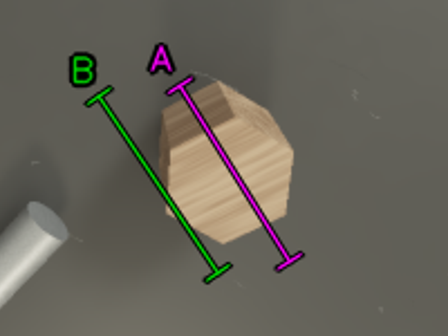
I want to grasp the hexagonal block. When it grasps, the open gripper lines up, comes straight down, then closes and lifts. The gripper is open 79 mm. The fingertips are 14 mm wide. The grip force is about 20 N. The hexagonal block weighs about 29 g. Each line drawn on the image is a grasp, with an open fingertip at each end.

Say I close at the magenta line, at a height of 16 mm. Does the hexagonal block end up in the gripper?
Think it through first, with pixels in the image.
Open fingertips: [179, 85] and [289, 261]
Way in: clear.
The fingers overlap it by 23 mm from their tips.
Width at the pads: 37 mm
Once gripped, the pads press on it head-on.
Weight: about 29 g
Center of mass: [220, 159], 1 mm horizontally from the middle of where it's gripped
The pads can hold that.
Answer: Yes.
